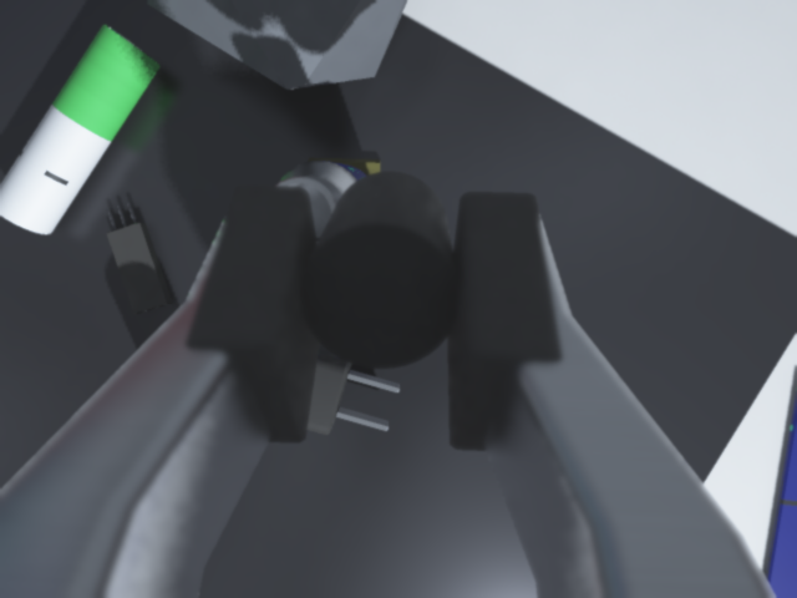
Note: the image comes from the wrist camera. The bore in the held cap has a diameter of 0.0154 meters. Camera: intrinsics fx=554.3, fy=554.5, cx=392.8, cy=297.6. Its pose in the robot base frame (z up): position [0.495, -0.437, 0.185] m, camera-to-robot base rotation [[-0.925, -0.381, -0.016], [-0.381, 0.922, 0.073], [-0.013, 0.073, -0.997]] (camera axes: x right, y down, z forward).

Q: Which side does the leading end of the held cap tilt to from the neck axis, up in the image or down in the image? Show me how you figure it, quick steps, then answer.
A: Leading end at (389, 228)
20 mm back along its center line: (383, 274)
If it were straight, that would be at (386, 242)
The difference has a component of 32.3 px down in the image
At about 7.5 px/mm, that's 32.3 / 7.5 = 4.3 mm
Its rear end leans asin(4.3 / 20) = 12° that way, so its leading end points up in the image
Answer: up

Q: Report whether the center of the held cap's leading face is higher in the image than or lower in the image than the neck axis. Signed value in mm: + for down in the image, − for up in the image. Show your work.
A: Leading end at (389, 228), neck at (300, 215)
Gap along the axis ≈ 12.7 mm
Pushed straight on, it lands at (391, 222)
Its miss has a component of 7.0 px down in the image
Scale that way ≈ 5.34 px/mm
Offset = 7.0 / 5.34 = 1.3 mm
Answer: 1.3

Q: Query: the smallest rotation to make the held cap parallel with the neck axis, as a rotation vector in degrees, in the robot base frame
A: [12, 3, 0]

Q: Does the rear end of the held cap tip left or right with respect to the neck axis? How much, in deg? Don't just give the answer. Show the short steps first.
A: Leading end at (389, 228)
20 mm back along its center line: (383, 274)
If it were straight, that would be at (386, 242)
The difference has a component of 3.5 px left
At about 7.56 px/mm, that's 3.5 / 7.56 = 0.5 mm
Its rear end leans asin(0.5 / 20) = 1° that way, so its leading end points right
Answer: left, 1 degree

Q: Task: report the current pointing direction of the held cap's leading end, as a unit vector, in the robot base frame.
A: [0.11, -0.34, -0.94]

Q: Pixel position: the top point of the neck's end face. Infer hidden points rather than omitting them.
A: (299, 176)

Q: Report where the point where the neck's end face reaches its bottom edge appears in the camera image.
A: (301, 252)

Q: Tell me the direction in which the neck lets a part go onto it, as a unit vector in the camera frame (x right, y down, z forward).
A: [0.02, -0.21, 0.98]

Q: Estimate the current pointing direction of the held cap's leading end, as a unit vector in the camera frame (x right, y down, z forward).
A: [0.04, -0.42, 0.91]

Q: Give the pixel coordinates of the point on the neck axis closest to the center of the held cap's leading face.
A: (286, 220)
